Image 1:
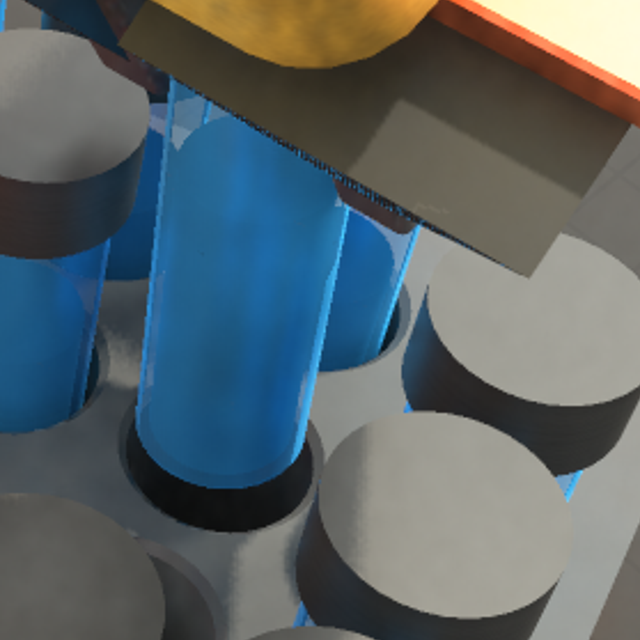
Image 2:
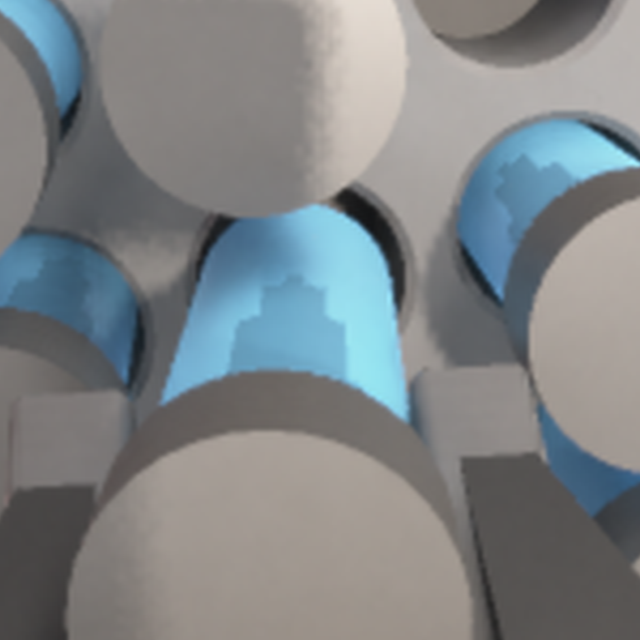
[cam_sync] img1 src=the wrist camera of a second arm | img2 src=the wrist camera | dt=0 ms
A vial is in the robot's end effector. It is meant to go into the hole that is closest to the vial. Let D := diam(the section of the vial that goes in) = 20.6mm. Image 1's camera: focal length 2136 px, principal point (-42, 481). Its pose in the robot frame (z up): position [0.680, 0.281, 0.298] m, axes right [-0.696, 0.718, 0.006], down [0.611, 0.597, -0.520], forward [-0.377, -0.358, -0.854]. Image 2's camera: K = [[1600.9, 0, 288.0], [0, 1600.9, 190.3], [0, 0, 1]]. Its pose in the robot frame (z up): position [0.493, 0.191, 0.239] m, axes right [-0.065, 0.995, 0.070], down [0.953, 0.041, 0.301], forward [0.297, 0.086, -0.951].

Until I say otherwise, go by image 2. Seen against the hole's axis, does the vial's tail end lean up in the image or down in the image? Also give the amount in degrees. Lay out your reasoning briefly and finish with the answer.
Leading end at (295, 293)
50 mm back along its center line: (281, 461)
If it were straight, that would be at (327, 459)
The difference has a component of 2.3 px down in the image
At about 12.25 px/mm, that's 2.3 / 12.25 = 0.2 mm
Its tail end leans asin(0.2 / 50) = 0° that way
=> 0°

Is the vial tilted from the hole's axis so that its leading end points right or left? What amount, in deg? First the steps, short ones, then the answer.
Leading end at (295, 293)
50 mm back along its center line: (281, 461)
If it were straight, that would be at (327, 459)
The difference has a component of 46.0 px left
At about 12.9 px/mm, that's 46.0 / 12.9 = 3.6 mm
Its tail end leans asin(3.6 / 50) = 4° that way, so its leading end points right
=> right, 4°
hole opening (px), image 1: (221, 450)
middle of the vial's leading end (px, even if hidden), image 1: (219, 429)
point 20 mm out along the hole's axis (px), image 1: (248, 344)
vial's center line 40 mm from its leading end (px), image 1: (255, 185)
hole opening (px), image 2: (301, 283)
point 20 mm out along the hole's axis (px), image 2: (312, 334)
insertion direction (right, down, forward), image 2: [-0.05, -0.19, 0.98]
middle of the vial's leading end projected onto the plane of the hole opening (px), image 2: (293, 285)
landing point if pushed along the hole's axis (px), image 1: (214, 447)
